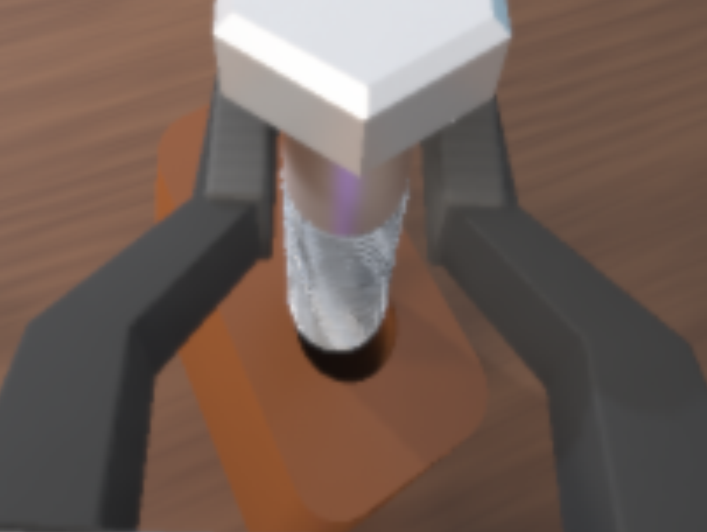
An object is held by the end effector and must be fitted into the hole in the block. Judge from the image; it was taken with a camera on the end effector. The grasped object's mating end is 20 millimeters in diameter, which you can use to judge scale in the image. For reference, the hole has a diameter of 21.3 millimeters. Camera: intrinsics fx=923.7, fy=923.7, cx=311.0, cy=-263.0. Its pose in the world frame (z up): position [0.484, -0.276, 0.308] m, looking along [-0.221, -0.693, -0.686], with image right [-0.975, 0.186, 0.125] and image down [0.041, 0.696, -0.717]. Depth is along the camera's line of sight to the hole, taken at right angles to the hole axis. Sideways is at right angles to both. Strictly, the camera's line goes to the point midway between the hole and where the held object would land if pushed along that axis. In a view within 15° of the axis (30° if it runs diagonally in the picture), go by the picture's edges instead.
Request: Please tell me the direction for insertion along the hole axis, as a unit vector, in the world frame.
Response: [0.00, 0.00, -1.00]
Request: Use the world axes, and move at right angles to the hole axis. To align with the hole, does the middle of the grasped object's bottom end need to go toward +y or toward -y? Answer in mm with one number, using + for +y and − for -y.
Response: 3.1
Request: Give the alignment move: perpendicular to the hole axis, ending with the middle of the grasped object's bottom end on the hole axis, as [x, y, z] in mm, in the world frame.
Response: [-2.4, 3.1, 0.0]
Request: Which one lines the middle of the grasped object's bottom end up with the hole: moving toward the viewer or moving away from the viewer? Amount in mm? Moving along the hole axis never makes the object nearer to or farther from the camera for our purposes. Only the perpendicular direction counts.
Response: 0.7 mm toward
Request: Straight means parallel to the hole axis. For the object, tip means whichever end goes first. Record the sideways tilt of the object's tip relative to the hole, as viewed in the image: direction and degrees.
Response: Right, 6°
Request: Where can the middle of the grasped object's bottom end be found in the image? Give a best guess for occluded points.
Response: (337, 295)
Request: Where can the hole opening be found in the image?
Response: (346, 321)
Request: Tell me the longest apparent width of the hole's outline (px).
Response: 119
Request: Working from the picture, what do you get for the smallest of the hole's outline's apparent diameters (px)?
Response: 101
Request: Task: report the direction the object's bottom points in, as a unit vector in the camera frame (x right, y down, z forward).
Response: [0.00, 0.72, 0.69]
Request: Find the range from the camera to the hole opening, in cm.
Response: 22.6 cm
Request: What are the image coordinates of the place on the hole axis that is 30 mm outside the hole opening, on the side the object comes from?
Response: (371, 275)
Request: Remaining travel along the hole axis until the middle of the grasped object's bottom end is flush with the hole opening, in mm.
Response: 7.5 mm
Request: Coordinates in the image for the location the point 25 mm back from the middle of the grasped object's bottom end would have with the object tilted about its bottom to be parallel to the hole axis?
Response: (356, 254)
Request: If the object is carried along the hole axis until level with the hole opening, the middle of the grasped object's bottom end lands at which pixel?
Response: (332, 306)
